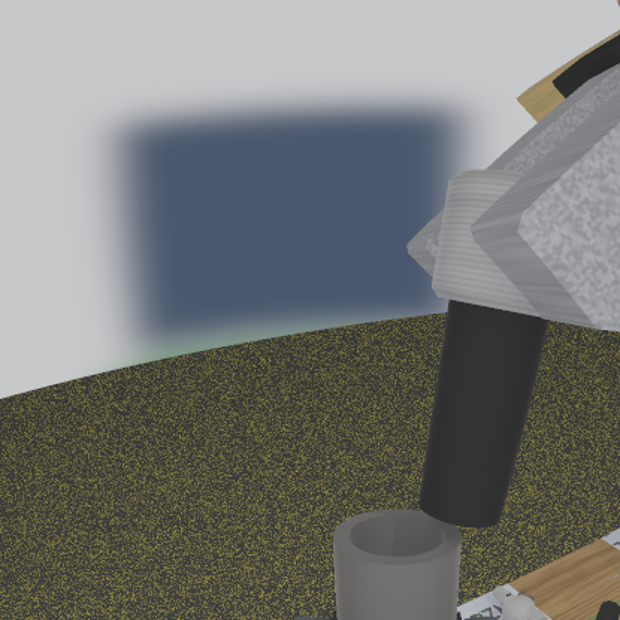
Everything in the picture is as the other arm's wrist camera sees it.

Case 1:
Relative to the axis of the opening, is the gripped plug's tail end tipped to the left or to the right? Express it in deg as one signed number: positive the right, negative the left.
8.5
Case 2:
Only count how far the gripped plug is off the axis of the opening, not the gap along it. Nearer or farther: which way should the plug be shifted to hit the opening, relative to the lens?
Nearer
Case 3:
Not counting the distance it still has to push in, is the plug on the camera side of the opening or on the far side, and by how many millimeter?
On the far side, 2.2 mm.
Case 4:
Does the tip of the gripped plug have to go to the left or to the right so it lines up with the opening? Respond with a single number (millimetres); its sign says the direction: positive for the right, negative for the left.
-8.1
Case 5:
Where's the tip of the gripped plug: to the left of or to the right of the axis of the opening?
Right
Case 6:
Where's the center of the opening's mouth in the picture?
(397, 534)
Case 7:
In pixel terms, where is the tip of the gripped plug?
(459, 508)
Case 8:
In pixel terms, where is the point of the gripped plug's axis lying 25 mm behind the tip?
(497, 316)
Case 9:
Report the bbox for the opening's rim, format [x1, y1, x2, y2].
[349, 515, 445, 556]
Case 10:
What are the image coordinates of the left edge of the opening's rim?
(349, 532)
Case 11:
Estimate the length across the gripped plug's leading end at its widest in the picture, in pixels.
84 px
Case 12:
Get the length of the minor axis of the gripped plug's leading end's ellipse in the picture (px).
32 px
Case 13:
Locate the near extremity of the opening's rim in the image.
(393, 556)
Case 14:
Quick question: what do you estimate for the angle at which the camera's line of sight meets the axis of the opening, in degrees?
64.3 deg
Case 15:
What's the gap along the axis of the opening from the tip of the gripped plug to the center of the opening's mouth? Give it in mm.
2.8 mm
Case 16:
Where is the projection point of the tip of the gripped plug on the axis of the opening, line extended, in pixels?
(397, 514)
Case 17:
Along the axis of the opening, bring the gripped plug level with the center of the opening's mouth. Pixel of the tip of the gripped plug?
(458, 528)
